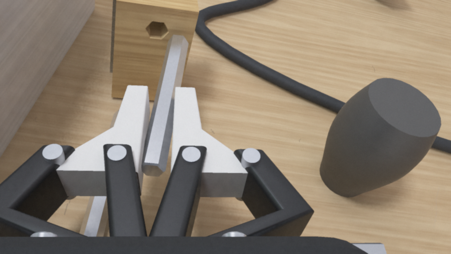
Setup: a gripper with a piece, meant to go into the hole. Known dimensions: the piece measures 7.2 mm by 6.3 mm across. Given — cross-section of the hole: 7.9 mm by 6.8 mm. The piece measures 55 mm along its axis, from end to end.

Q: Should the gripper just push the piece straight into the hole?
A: Not yet. Tilt the piece's rear end 11° right, pivoting on its tip. Turn it 9° clockwise, as seen from its rear end. Shift the piece 7.3 mm left and 3.0 mm to the near side. Then slide it straight in.
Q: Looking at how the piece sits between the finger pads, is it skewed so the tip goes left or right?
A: right
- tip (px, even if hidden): (178, 41)
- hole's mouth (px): (156, 30)
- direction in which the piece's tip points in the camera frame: [0.06, -0.77, 0.64]
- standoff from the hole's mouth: 2.7 mm
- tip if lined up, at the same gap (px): (157, 35)
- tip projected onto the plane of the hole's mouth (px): (178, 36)
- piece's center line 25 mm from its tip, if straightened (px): (183, 92)
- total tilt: 11°
